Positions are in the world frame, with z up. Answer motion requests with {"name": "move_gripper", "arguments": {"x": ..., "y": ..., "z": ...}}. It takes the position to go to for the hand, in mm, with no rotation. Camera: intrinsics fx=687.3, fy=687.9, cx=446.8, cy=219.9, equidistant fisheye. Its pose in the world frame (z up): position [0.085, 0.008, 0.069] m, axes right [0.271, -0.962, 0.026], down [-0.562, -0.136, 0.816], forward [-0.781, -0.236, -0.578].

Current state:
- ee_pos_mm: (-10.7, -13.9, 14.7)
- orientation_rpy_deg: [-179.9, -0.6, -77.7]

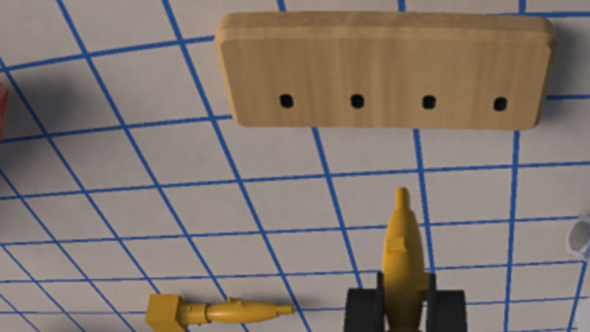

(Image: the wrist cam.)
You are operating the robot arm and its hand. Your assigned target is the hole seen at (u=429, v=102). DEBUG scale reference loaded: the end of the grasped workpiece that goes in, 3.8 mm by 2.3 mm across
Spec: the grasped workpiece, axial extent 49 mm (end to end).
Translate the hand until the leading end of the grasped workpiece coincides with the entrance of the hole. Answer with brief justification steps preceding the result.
Now at (-10.7, -13.9, 14.7)
Move by (3.0, -4.3, -21.6)
x: -10.7 + 3.0 = -7.7
y: -13.9 - 4.3 = -18.2
z: 14.7 - 21.6 = -6.9
=> {"name": "move_gripper", "arguments": {"x": -7.7, "y": -18.2, "z": -6.9}}
